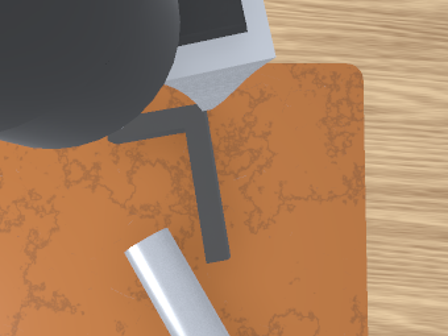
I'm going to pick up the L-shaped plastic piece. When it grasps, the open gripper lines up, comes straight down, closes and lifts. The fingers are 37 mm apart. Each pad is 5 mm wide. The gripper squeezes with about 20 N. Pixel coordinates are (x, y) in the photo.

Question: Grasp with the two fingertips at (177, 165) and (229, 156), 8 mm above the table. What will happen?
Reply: It's held firmly, and lifts cleanly.
